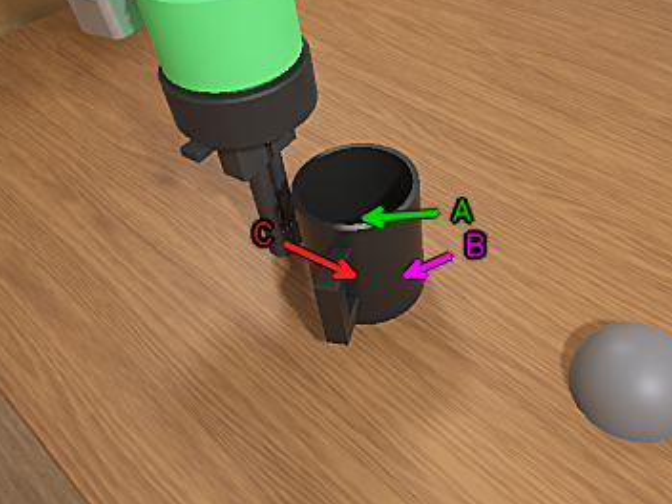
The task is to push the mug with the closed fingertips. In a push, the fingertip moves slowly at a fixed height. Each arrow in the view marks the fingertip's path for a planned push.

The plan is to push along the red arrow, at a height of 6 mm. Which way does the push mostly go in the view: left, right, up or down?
right

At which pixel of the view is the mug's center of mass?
(361, 249)

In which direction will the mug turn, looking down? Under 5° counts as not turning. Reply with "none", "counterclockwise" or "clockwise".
none
